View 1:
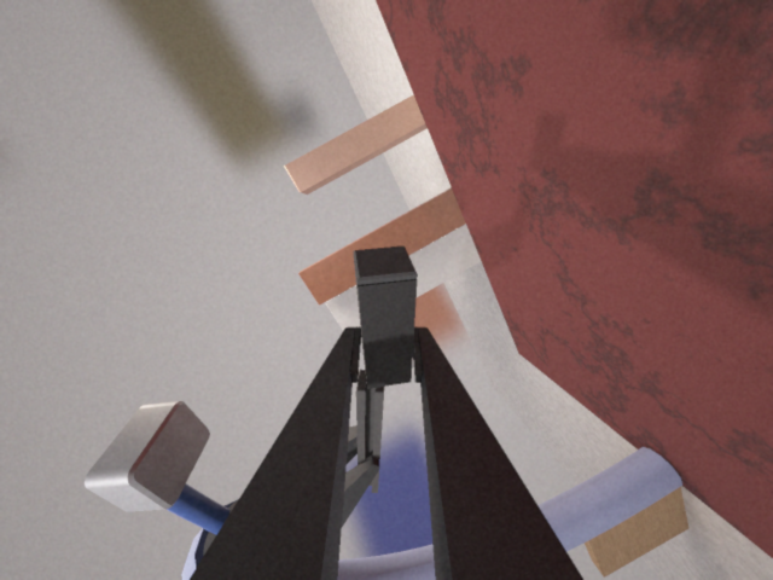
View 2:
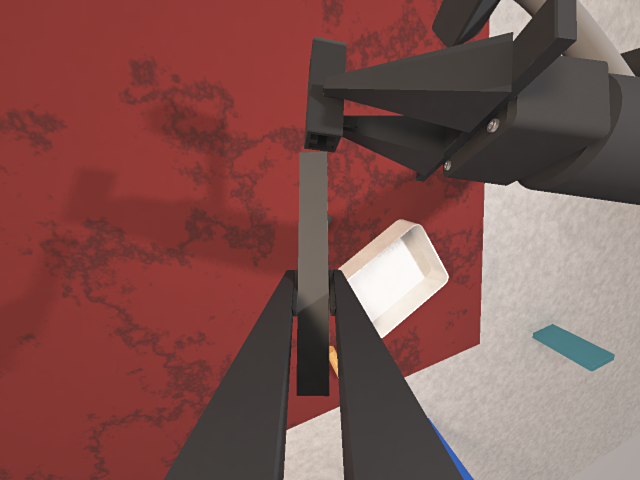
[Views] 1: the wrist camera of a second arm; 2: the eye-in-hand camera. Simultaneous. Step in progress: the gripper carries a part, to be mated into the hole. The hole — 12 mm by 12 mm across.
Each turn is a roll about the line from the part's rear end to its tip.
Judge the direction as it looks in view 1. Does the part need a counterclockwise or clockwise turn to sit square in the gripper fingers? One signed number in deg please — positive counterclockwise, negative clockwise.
4
